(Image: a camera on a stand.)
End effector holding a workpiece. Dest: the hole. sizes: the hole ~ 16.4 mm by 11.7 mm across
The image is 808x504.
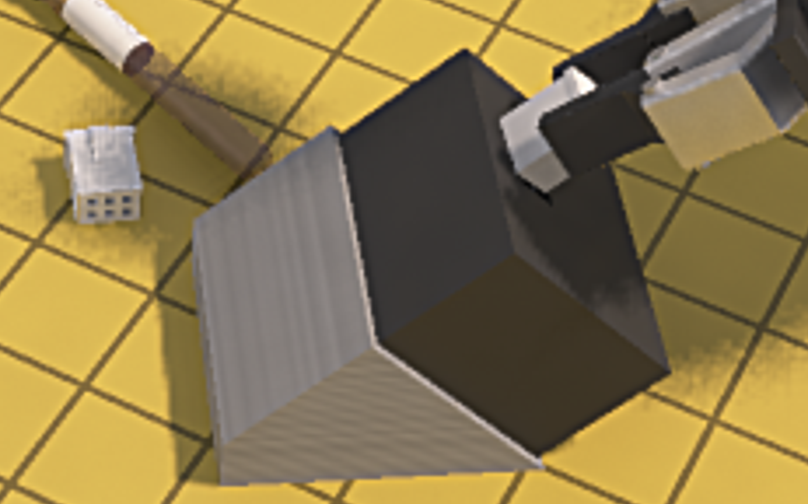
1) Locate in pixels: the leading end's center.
(521, 156)
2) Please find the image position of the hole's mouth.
(530, 167)
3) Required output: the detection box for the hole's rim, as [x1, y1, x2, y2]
[507, 128, 552, 206]
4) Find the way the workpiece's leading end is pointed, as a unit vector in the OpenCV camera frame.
[-0.75, 0.57, 0.33]
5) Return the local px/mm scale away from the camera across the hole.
1.5
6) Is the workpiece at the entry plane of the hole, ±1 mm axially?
yes
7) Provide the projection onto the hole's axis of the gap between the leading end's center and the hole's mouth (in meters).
0.0002 m
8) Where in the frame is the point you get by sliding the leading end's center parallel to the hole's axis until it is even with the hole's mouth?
(520, 156)
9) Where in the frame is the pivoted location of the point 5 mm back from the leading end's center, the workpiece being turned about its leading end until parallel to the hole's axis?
(538, 144)
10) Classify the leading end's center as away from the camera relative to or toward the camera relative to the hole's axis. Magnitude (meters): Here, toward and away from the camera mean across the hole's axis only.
Can't tell exactly from this view: somewhere between 0.0030 m toward and 0.0070 m away. A closer look or another angle would help.
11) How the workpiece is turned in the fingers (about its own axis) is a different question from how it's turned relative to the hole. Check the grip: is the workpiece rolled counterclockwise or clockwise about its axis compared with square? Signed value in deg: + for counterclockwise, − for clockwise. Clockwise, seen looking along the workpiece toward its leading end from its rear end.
31
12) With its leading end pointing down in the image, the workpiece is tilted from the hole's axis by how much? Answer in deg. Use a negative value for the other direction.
0
